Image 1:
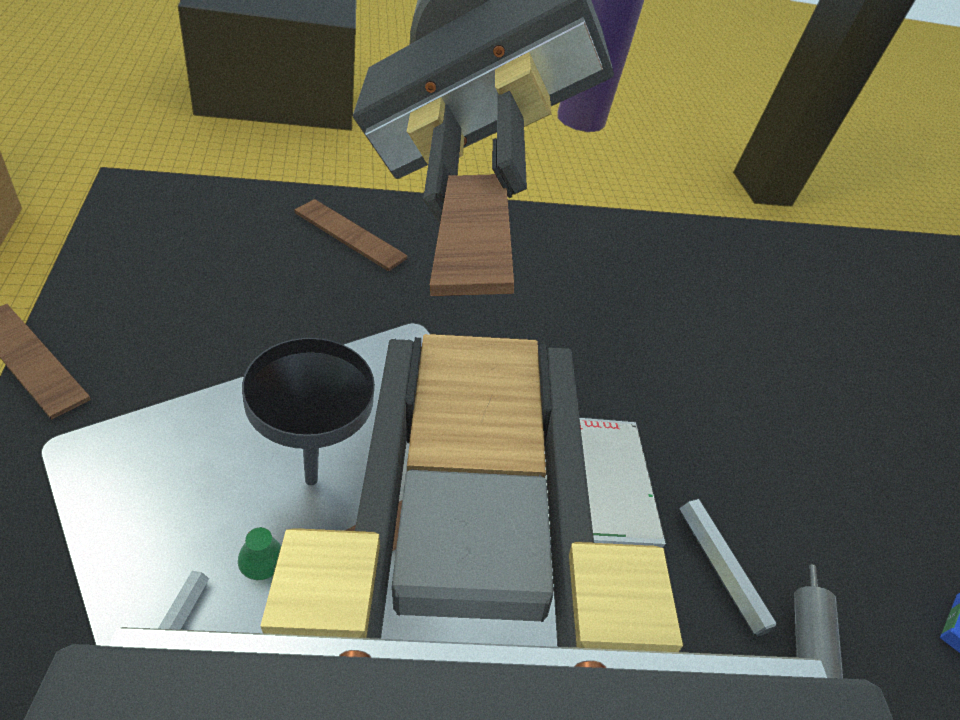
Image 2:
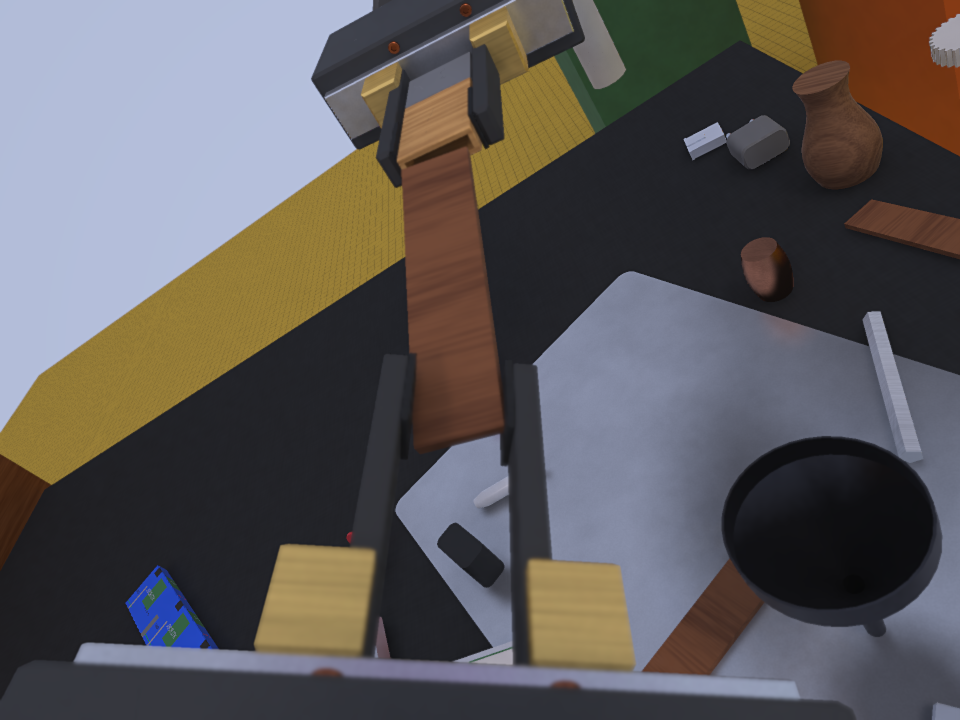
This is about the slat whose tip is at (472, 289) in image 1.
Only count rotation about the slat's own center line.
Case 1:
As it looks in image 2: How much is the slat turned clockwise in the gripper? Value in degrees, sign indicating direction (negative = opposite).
-24
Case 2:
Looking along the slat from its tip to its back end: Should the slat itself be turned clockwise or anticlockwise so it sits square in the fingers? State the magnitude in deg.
24° anticlockwise
